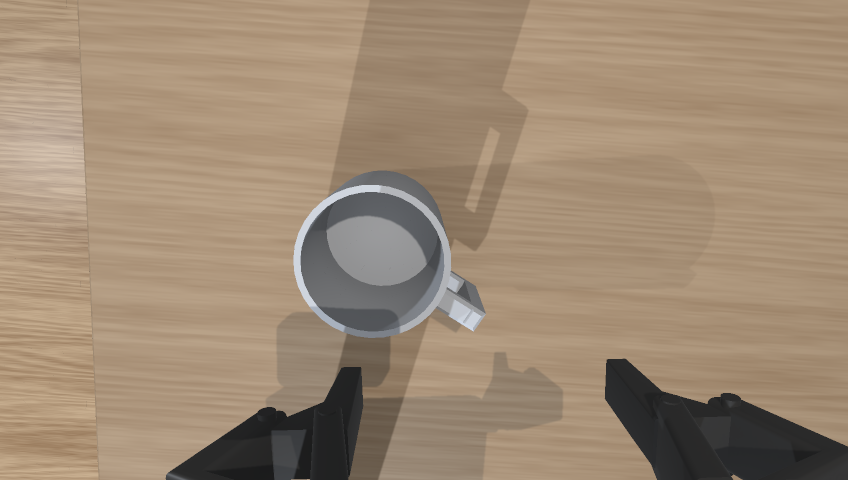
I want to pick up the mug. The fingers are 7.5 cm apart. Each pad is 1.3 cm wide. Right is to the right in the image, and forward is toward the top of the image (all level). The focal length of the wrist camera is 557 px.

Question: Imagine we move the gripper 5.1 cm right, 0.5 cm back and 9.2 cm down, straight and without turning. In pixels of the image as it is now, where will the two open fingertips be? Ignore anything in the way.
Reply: (489, 305) and (647, 301)

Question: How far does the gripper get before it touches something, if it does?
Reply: All the way
